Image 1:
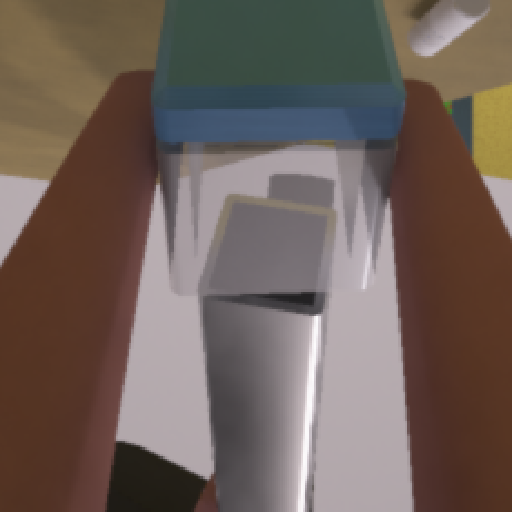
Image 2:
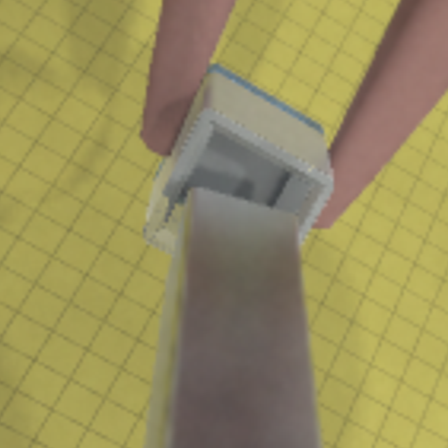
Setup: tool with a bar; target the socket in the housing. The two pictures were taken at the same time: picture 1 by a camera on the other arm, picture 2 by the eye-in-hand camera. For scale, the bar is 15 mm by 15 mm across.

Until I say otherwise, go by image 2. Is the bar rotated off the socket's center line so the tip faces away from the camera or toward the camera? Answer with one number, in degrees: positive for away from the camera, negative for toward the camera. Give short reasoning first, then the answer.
Tip at (230, 253)
30 mm back along its center line: (228, 357)
If it were straight, that would be at (226, 353)
The difference has a component of 3.5 px away from the camera
At about 8.07 px/mm, that's 3.5 / 8.07 = 0.4 mm
Its tail end leans asin(0.4 / 30) = 1° that way, so its tip points toward the camera
Answer: -1
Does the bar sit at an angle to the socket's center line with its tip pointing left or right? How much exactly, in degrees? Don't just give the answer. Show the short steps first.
Tip at (230, 253)
30 mm back along its center line: (228, 357)
If it were straight, that would be at (226, 353)
The difference has a component of 2.2 px right
At about 8.86 px/mm, that's 2.2 / 8.86 = 0.2 mm
Its tail end leans asin(0.2 / 30) = 0° that way
Answer: 0°
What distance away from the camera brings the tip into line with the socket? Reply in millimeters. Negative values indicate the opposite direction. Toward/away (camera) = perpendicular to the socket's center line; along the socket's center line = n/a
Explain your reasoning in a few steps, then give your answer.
Image 2: tip at (230, 253), socket at (237, 210)
Image 1: tip at (271, 250), socket at (271, 206)
Let g be the gap along the axis, d the offset away from image 2's camera, and s the offset to the right in image 2
s ≈ -0.7 mm
In image 2 it looks 5.5 mm out along the axis: 0.33 g + 0.94 d + 0.01 s = 5.5
In image 1 it looks 5.1 mm out along the axis: 0.61 g - 0.73 d + 0.31 s = 5.1
Solving: g = 11.1 mm, d = 2.0 mm
Answer: -2.0
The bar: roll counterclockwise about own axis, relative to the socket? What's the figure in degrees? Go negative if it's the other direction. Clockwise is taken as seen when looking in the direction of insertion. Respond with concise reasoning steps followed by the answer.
Across its tip, its midline runs from (176, 238) to (283, 267)
Matched to the socket, that would run from (180, 227) to (278, 278)
So it's rolled about 13° counterclockwise
Answer: +13
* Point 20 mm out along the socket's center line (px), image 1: (268, 306)
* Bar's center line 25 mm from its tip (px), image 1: (270, 353)
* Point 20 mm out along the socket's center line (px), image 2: (235, 264)
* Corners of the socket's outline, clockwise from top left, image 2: (213, 131), (313, 188), (259, 282), (162, 232)
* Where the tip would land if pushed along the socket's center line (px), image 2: (231, 224)
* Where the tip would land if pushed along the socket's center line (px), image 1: (272, 191)
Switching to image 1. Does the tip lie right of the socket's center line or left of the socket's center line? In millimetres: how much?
0.1 mm right
